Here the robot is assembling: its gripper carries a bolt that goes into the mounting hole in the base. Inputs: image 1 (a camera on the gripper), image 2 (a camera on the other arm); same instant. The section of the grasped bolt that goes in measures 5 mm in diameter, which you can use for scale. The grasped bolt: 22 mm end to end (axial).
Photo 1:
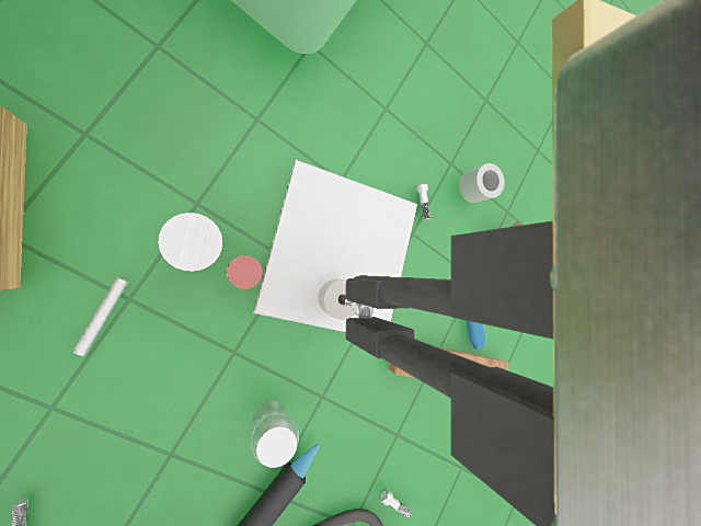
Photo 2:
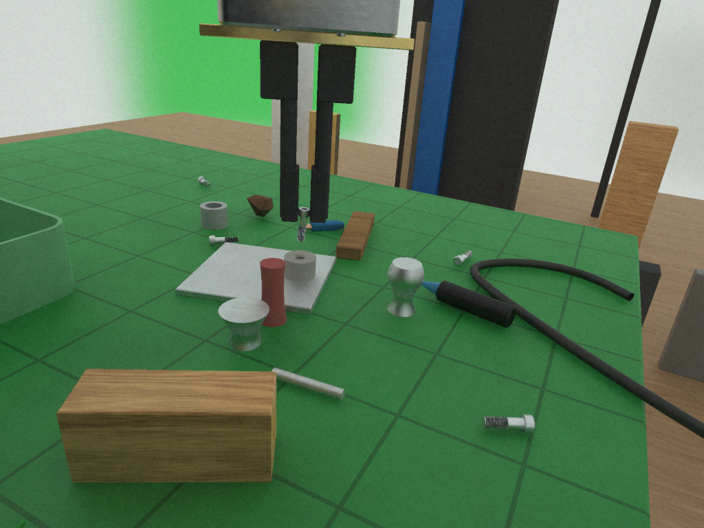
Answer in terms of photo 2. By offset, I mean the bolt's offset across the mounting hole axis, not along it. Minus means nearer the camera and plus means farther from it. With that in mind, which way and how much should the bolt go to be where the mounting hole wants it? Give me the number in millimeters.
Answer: +1 mm

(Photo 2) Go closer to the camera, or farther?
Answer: Farther.

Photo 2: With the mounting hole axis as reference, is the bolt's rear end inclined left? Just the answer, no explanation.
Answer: no

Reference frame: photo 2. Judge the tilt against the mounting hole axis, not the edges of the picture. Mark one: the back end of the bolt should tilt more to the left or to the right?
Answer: left
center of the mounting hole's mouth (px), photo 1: [343, 299]
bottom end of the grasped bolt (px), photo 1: [349, 302]
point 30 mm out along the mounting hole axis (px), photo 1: [364, 305]
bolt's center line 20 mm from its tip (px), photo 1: [364, 310]
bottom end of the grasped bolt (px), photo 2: [300, 240]
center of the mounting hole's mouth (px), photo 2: [300, 256]
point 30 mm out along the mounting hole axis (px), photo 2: [301, 214]
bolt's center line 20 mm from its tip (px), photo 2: [304, 211]
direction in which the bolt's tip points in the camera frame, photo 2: [-0.15, 0.90, 0.42]
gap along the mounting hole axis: 12 mm
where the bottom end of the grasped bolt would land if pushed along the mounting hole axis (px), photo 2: [300, 257]
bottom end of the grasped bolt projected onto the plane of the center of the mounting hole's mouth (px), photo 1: [341, 299]

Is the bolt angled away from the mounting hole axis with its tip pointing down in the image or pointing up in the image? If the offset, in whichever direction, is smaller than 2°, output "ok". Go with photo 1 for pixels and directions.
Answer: up

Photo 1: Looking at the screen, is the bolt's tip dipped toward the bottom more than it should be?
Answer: No
